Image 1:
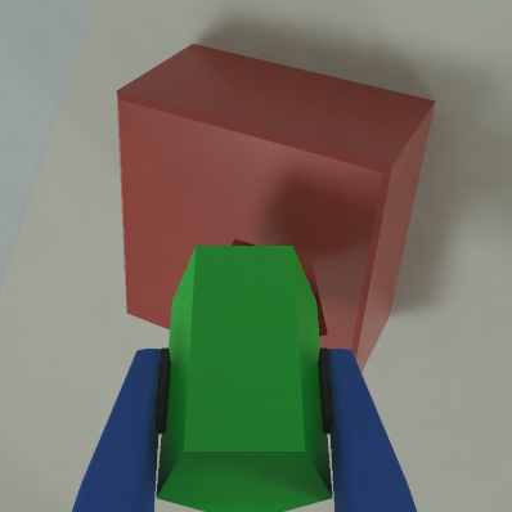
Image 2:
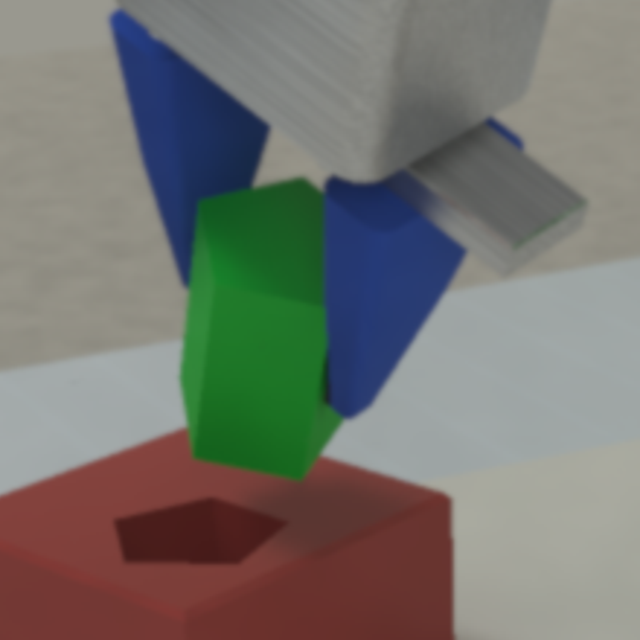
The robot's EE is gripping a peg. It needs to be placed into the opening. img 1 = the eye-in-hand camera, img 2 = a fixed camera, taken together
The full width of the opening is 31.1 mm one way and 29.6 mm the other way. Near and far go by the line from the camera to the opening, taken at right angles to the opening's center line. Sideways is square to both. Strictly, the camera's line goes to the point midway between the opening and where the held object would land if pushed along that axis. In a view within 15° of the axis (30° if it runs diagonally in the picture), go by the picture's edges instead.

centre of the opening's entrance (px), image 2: (196, 532)
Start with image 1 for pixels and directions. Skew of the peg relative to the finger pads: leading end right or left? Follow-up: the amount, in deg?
0°
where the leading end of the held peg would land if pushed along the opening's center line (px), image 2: (265, 506)
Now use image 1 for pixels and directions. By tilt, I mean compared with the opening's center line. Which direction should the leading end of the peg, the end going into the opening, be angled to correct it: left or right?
right
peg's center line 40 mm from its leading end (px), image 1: (244, 477)
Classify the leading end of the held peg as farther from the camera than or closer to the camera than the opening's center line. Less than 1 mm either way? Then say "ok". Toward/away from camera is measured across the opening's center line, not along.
closer
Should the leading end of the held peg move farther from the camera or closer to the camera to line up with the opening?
farther
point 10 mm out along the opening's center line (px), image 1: (250, 321)
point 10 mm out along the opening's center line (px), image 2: (192, 478)
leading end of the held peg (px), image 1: (244, 286)
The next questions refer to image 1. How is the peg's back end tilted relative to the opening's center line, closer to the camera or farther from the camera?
farther
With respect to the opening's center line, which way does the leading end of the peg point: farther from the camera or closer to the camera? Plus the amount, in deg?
closer, 2°
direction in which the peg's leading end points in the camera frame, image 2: [-0.21, 0.60, 0.77]
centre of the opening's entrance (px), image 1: (268, 296)
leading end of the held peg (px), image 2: (260, 415)
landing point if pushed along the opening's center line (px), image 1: (278, 243)
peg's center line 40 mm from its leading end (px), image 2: (286, 248)
